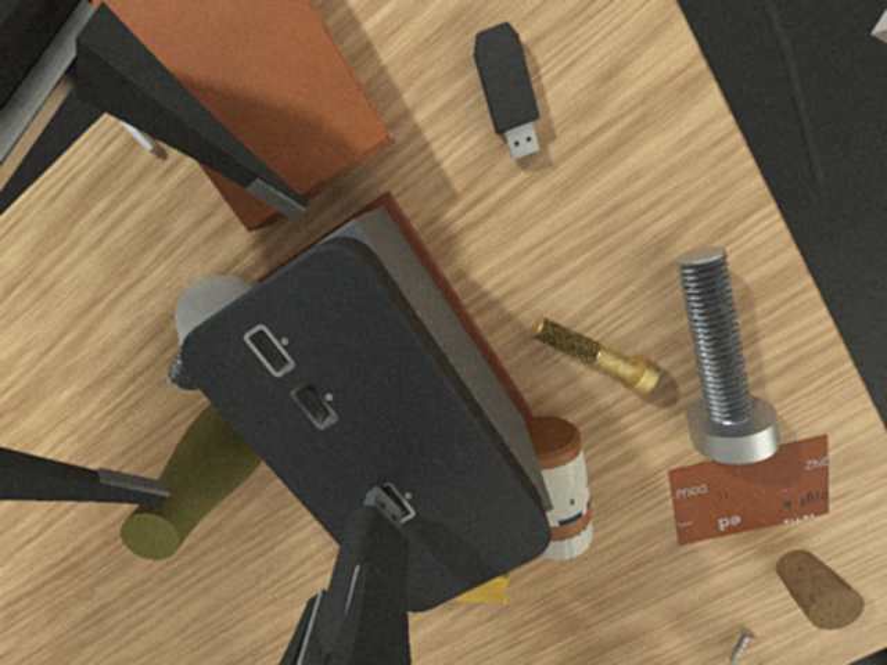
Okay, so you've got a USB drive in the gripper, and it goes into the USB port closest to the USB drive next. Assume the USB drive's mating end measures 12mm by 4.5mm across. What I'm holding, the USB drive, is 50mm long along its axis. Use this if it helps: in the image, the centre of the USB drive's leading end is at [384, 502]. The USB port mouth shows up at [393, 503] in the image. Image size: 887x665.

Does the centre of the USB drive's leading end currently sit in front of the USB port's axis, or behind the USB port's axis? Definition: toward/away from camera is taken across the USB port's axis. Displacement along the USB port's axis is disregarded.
in front
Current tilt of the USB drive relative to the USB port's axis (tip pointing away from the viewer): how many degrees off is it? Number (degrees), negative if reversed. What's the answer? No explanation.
0
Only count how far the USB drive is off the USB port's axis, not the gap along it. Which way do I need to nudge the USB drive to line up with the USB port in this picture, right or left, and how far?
Right, 3 mm
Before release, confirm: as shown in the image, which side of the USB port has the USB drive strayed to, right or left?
Left
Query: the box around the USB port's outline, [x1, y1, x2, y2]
[375, 484, 412, 520]
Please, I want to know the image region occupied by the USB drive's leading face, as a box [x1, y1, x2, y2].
[366, 485, 403, 518]
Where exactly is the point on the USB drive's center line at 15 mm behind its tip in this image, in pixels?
[378, 539]
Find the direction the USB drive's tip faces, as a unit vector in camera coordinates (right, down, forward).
[0.00, -0.32, 0.95]
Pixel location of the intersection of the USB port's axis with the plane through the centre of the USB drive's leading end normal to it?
[393, 507]
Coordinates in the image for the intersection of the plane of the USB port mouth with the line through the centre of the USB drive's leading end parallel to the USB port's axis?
[385, 497]
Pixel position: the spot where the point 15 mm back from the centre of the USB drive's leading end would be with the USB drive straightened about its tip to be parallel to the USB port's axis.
[378, 539]
